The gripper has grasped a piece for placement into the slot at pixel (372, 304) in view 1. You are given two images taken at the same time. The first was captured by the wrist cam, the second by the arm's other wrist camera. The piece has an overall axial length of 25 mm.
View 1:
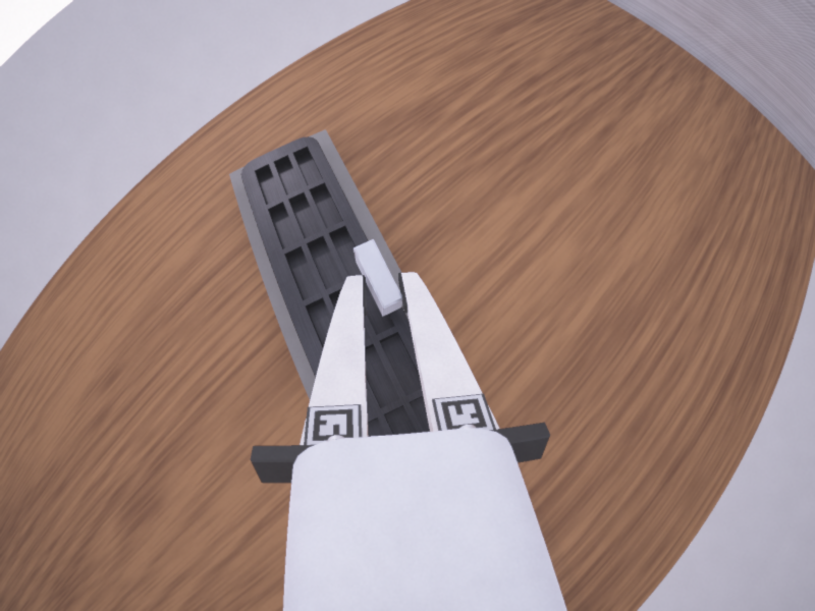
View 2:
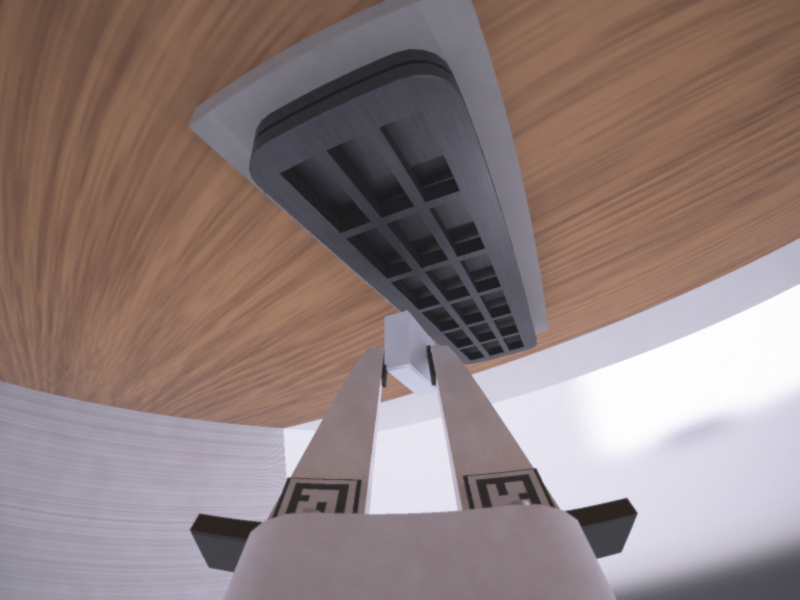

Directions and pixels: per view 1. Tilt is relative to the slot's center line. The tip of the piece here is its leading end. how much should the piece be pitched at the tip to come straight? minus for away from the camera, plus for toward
+9°
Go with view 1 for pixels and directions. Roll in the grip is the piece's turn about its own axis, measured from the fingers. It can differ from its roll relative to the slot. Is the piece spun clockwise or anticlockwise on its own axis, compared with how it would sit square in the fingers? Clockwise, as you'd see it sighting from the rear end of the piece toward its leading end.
Anticlockwise
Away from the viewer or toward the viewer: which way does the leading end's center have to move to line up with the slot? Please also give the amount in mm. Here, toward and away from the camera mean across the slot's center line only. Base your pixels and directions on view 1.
Toward, 5 mm
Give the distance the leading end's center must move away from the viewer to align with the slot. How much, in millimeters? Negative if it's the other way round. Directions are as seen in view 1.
-5
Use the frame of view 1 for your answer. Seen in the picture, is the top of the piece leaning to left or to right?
right
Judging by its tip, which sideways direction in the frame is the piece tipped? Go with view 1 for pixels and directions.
Left
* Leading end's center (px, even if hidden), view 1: (378, 284)
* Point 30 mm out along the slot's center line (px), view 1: (366, 285)
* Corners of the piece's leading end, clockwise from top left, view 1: (358, 263), (372, 256), (398, 307), (383, 314)
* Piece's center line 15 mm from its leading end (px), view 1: (378, 277)
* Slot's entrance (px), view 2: (417, 293)
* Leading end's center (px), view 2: (411, 329)
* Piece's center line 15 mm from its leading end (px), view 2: (412, 360)
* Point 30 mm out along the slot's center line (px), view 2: (427, 359)
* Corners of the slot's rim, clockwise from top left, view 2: (390, 282), (416, 274), (440, 303), (418, 310)
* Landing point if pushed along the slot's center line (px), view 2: (407, 300)
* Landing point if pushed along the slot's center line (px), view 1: (380, 293)
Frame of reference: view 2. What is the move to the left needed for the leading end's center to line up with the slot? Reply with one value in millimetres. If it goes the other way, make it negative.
-5
